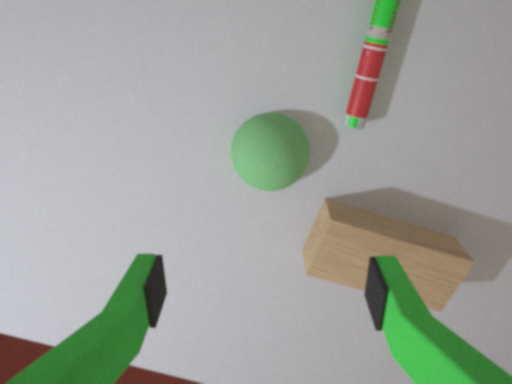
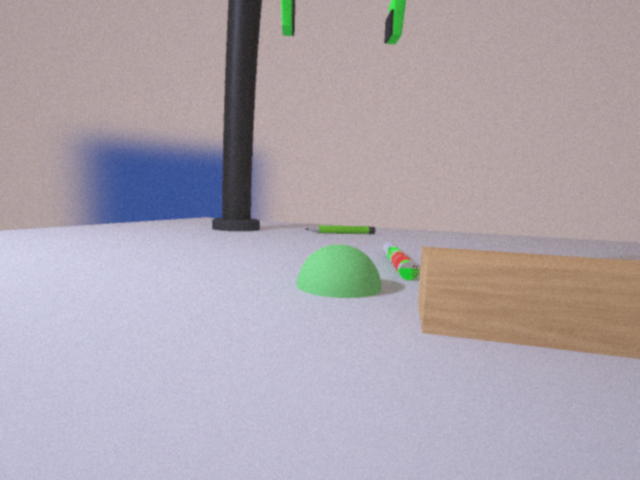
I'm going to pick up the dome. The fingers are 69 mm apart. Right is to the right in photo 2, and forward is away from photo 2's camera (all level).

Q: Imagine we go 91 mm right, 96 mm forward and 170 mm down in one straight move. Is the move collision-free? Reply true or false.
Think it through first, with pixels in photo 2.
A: Path of the gripper's tip: (341, 35) to (413, 248)
Height above the table: 185 mm to 15 mm
Nothing is in the way.
Answer: true
